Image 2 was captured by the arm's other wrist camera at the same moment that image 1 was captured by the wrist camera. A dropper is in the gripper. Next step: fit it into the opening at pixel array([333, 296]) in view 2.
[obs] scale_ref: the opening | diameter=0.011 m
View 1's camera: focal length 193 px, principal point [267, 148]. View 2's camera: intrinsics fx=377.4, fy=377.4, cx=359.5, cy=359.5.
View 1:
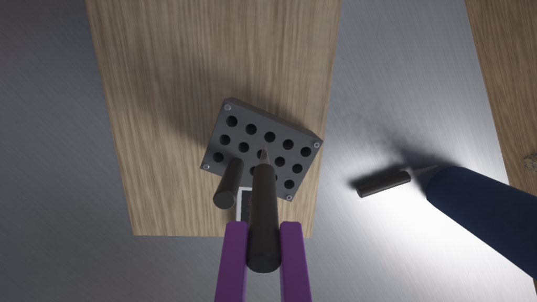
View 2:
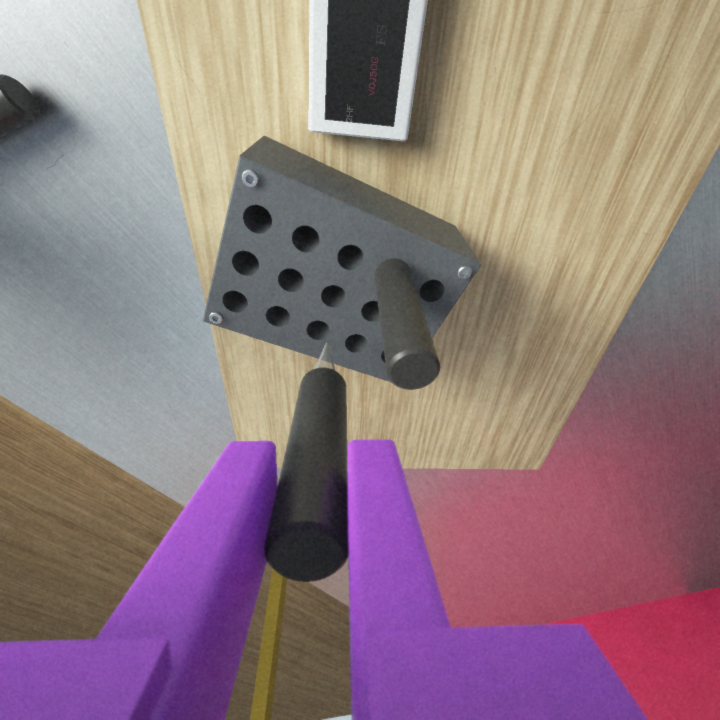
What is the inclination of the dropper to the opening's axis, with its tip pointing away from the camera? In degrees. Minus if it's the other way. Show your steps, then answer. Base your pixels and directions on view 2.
If it were straight, the dropper would be seen about 35° from end-on
It's seen about 22° from end-on
Its back end leans 35 - 22 = 13° toward the camera, so its tip points away from the camera
Final answer: 13
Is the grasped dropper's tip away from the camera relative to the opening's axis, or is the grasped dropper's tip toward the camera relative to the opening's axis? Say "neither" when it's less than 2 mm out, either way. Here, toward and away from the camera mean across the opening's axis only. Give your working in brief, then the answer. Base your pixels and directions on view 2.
View 2: tip at [327, 344], opening at [333, 296]
View 1: tip at [264, 144], opening at [262, 154]
Let g be the gap along the axis, d the offset away from view 2's camera, and s the offset to the right in view 2
s ≈ -1.1 mm
In view 2 it looks 20.5 mm out along the axis: 0.47 g + 0.88 d + 0.01 s = 20.5
In view 1 it looks -8.8 mm out along the axis: 0.33 g - 0.94 d - 0.06 s = -8.8
Solving: g = 15.7 mm, d = 14.9 mm
Final answer: Away
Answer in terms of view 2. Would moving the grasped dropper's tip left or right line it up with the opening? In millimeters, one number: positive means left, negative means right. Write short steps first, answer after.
Tip at [327, 344], opening at [333, 296]
Gap along the axis ≈ 15.6 mm
Pushed straight in, it lands at [329, 324]
Its miss has a component of 2.4 px left
Scale that way ≈ 2.22 px/mm
Offset = 2.4 / 2.22 = 1.1 mm
Final answer: -1.1
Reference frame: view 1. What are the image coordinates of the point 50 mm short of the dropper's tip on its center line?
[264, 182]
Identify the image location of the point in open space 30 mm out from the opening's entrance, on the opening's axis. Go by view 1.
[261, 166]
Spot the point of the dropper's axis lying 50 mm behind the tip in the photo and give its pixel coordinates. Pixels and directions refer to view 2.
[321, 404]
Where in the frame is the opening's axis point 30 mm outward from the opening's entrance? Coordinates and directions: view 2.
[331, 334]
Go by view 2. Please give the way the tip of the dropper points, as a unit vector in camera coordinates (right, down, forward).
[-0.04, -0.41, 0.91]
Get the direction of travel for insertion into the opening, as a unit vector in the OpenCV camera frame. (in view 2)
[-0.03, -0.61, 0.79]
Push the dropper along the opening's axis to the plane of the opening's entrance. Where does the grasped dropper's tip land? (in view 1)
[264, 140]
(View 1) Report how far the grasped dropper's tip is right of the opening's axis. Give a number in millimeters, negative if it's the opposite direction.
2.3
